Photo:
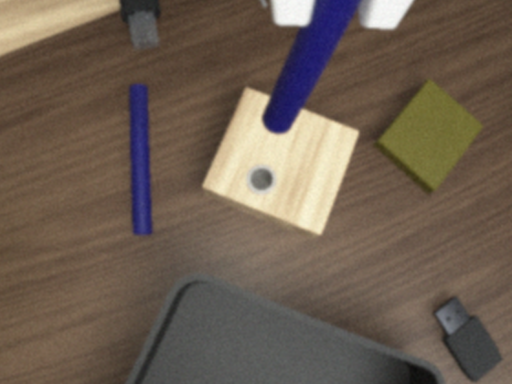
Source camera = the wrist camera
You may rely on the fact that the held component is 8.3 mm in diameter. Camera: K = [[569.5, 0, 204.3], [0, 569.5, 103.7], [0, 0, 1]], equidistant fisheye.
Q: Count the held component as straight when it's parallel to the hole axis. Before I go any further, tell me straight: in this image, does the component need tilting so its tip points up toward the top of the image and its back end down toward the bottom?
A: Yes

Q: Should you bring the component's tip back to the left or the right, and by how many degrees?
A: The right, 8°

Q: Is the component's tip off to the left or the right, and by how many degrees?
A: The left, 8°
